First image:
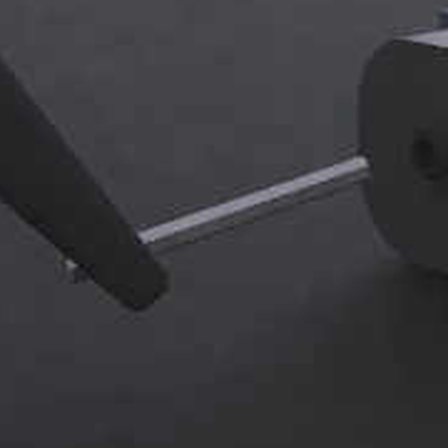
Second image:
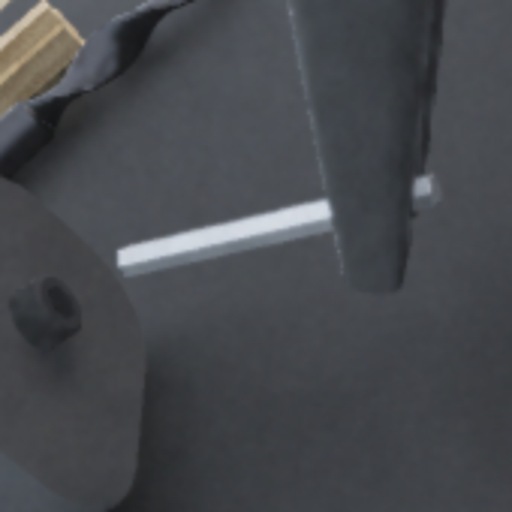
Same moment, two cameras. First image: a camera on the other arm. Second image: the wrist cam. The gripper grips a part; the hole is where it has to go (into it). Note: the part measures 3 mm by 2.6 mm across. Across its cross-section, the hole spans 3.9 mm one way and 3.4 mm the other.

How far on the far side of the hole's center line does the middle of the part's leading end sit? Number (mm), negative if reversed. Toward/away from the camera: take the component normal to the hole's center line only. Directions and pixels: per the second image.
-0.3
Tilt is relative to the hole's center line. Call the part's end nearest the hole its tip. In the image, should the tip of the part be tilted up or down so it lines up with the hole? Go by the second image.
down
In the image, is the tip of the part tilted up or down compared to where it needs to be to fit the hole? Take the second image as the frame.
up
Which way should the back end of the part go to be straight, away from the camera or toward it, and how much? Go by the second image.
Away from the camera, 9 degrees.
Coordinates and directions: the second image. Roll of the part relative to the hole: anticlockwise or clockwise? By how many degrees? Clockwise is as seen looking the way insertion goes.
Hard to tell from this view: probably between 20 degrees clockwise and 7 degrees anticlockwise. I'd look again from closer, or from another side.
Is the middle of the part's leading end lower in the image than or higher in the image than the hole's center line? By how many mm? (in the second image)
lower, 0.1 mm
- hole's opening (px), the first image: (425, 153)
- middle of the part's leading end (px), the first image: (366, 167)
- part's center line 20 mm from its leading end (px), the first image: (190, 229)
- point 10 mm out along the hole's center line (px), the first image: (356, 172)
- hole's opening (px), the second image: (61, 302)
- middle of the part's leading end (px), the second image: (125, 262)
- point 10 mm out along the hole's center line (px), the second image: (140, 252)
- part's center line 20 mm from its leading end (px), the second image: (309, 219)
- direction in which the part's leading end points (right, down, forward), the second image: [-0.88, 0.21, 0.42]
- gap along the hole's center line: 8.3 mm
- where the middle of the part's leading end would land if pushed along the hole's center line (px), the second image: (60, 303)
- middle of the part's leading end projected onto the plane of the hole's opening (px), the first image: (424, 152)
